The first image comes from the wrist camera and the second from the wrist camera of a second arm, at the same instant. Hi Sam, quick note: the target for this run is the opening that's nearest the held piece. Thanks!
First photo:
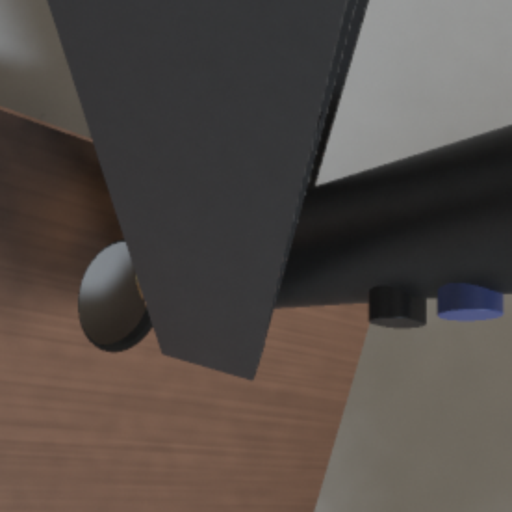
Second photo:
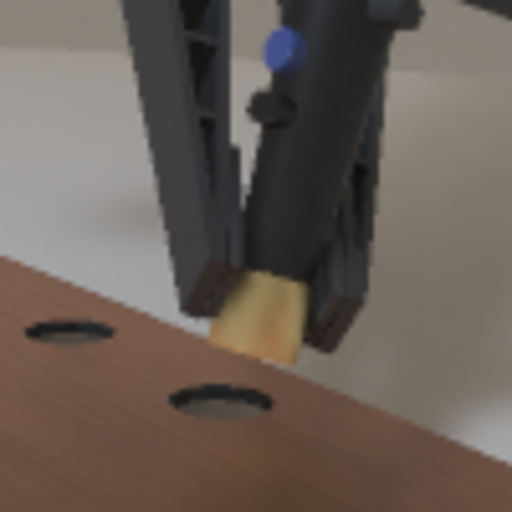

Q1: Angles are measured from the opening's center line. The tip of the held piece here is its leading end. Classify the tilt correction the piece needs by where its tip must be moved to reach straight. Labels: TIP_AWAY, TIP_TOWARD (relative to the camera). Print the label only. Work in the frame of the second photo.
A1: TIP_AWAY
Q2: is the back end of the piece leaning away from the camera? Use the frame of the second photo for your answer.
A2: yes
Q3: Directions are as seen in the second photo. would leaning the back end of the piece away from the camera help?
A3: no
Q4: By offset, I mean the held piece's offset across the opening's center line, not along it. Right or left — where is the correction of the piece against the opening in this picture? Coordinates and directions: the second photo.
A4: Left
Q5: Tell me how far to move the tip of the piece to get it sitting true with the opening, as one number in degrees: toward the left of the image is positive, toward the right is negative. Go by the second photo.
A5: -14°
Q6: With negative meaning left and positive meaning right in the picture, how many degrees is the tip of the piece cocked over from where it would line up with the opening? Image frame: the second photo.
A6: -14°
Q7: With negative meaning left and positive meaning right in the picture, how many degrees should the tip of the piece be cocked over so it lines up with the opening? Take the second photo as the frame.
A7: 14°
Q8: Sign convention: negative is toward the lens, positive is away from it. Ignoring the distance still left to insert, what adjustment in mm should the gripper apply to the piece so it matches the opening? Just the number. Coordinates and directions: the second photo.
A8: -1.9
